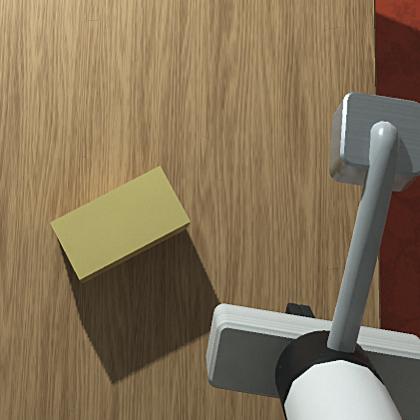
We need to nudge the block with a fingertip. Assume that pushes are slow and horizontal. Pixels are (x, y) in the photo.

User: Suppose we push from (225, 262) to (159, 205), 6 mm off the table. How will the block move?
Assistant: It slides, and turns counterclockwise by about 30° (seen from above).
